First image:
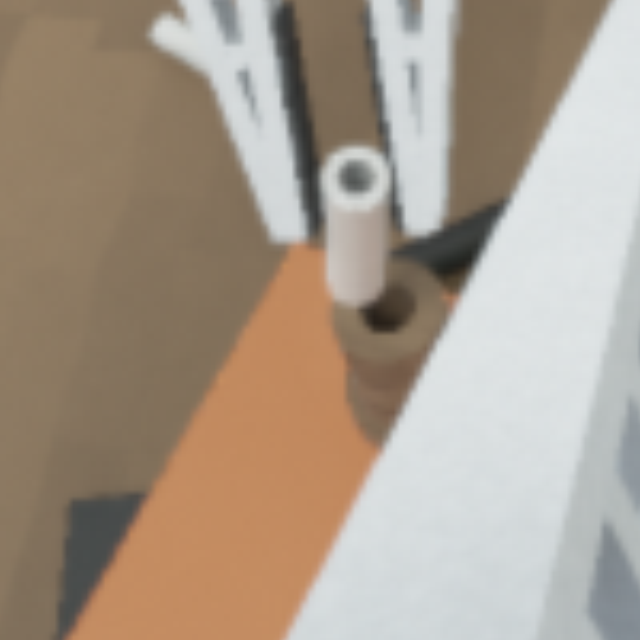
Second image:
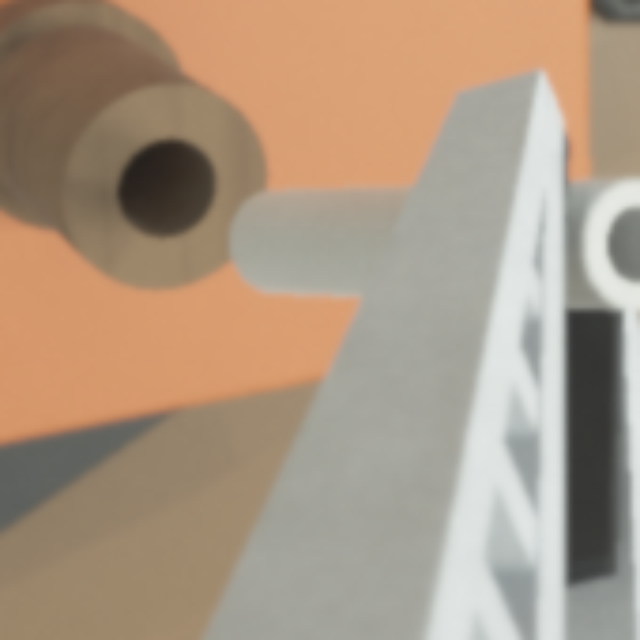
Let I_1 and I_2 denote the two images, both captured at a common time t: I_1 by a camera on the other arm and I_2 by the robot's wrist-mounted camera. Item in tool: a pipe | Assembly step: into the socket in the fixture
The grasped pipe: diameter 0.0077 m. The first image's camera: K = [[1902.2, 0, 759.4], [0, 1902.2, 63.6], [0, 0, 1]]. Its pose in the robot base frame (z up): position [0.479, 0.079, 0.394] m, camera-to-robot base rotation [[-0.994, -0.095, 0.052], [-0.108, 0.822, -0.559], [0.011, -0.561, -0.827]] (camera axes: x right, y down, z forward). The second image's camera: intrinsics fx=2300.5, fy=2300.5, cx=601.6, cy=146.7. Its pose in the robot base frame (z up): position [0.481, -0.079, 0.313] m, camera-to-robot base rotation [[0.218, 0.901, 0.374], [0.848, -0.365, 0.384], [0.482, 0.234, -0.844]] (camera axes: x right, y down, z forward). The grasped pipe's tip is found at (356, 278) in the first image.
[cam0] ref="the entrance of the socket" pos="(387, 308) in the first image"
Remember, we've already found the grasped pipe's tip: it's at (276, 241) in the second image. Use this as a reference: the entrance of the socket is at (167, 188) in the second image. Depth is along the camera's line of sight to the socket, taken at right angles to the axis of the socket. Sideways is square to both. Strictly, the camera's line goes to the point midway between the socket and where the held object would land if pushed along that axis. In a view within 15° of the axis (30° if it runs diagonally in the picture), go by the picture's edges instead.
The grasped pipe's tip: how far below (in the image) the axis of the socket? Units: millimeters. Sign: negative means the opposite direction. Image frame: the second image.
0.7

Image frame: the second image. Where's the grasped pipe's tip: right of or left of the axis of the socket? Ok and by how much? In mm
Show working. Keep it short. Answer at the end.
Tip at (276, 241), socket at (167, 188)
Gap along the axis ≈ 14.8 mm
Pushed straight in, it lands at (208, 191)
Its miss has a component of 40.9 px right
Scale that way ≈ 12.31 px/mm
Offset = 40.9 / 12.31 = 3.3 mm
Final answer: right, 3.3 mm

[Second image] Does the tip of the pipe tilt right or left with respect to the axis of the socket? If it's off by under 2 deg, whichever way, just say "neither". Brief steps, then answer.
Tip at (276, 241)
30 mm back along its center line: (496, 243)
If it were straight, that would be at (449, 370)
The difference has a component of 57.5 px right
At about 14.57 px/mm, that's 57.5 / 14.57 = 3.9 mm
Its tail end leans asin(3.9 / 30) = 7° that way, so its tip points left
Final answer: left

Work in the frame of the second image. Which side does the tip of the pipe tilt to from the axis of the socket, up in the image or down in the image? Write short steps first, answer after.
Tip at (276, 241)
30 mm back along its center line: (496, 243)
If it were straight, that would be at (449, 370)
The difference has a component of 111.1 px up in the image
At about 15.02 px/mm, that's 111.1 / 15.02 = 7.4 mm
Its tail end leans asin(7.4 / 30) = 14° that way, so its tip points down in the image
Final answer: down
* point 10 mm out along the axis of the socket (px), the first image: (377, 276)
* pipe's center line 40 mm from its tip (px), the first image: (356, 190)
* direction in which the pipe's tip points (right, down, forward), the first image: [-0.19, 0.36, 0.91]
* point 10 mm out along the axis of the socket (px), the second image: (210, 221)
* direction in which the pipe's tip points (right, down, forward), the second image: [-0.58, 0.03, 0.82]
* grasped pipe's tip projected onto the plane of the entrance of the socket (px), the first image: (373, 326)

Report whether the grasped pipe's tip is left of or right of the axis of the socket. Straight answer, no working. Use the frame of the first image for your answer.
left

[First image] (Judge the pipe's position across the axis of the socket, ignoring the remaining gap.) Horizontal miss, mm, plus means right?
-2.8 mm
